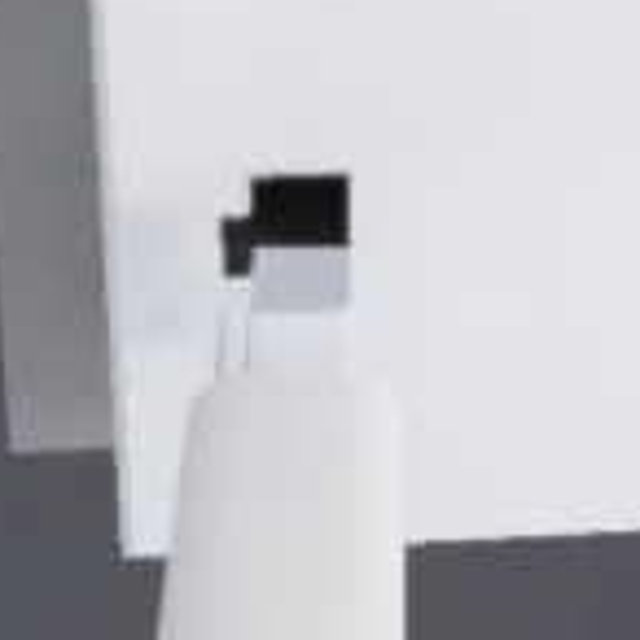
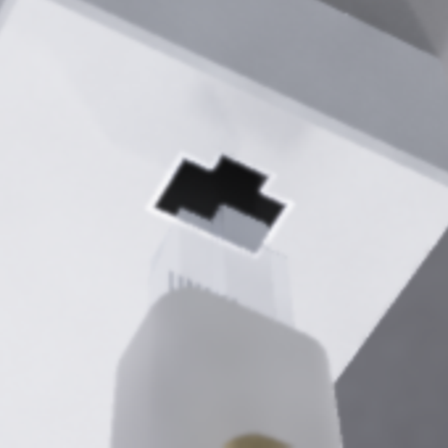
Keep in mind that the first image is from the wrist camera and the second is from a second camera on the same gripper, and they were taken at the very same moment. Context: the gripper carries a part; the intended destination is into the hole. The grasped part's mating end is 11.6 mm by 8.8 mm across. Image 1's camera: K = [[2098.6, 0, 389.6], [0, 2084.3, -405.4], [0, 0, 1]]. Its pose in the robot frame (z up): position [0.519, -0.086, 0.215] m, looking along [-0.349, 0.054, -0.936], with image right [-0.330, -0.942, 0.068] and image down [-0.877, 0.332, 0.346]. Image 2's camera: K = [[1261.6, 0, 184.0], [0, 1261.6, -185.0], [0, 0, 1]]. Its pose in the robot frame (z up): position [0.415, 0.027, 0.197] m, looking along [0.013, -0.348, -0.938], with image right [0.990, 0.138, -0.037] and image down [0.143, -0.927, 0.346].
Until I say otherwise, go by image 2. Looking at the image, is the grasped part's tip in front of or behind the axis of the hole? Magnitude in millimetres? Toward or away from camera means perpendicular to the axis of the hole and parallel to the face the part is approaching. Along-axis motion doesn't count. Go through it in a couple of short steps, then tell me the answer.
Image 2: tip at (218,256), hole at (219,206)
Image 1: tip at (304,315), hole at (300,243)
Let g be the gap along the axis, d the offset away from image 2's camera, and s the offset to the right in image 2
s ≈ 0.0 mm
In image 2 it looks 4.8 mm out along the axis: 0.61 g + 0.79 d = 4.8
In image 1 it looks 4.8 mm out along the axis: 0.61 g - 0.34 d - 0.71 s = 4.8
Solving: g = 7.9 mm, d = 0.0 mm
So: 0.0 mm
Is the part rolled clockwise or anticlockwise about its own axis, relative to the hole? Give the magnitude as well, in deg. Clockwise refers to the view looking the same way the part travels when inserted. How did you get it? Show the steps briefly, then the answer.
Across its tip, its midline runs from (165,233) to (270,280)
Matched to the hole, that would run from (165,233) to (270,280)
So it's rolled about 0°
So: 0°
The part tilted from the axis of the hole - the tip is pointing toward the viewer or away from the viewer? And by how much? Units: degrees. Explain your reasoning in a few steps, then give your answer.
If it were straight, the part would be seen about 40° from end-on
It's seen about 36° from end-on
Its rear end leans 40 - 36 = 4° toward the viewer, so its tip points away from the viewer
So: Away, 4°
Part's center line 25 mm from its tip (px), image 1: (287,600)
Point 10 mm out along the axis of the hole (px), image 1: (304,336)
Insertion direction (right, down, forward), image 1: [-0.07, -0.35, 0.94]
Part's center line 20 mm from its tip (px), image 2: (223,407)
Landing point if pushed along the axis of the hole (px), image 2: (219,206)
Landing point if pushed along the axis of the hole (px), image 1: (301,244)
